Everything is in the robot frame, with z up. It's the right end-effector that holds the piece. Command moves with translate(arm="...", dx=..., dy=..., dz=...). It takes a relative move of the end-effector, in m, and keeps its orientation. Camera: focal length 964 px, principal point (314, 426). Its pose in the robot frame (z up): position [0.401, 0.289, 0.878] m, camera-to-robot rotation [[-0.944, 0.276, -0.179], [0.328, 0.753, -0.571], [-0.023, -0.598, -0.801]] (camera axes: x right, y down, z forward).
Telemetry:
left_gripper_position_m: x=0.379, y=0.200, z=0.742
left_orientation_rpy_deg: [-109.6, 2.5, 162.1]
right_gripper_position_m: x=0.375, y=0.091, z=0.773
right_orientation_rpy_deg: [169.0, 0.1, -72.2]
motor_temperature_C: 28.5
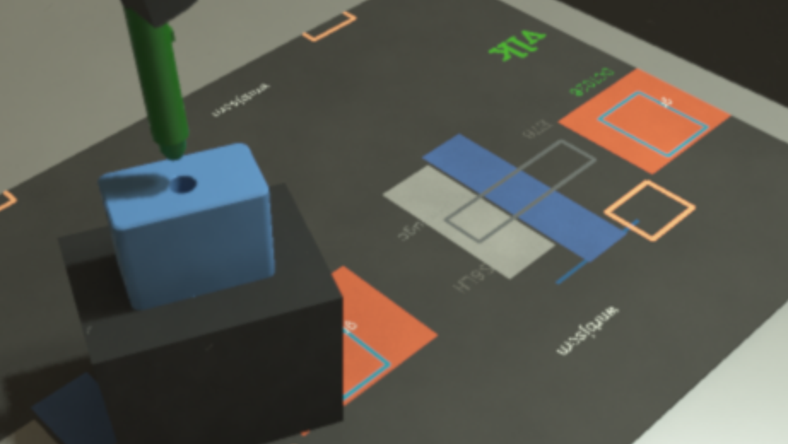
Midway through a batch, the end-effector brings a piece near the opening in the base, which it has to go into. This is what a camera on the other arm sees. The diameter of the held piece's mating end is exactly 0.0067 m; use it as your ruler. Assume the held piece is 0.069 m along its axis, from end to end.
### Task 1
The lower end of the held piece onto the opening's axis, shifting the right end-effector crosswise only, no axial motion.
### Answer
translate(arm="right", dx=-0.001, dy=0.001, dz=0.000)
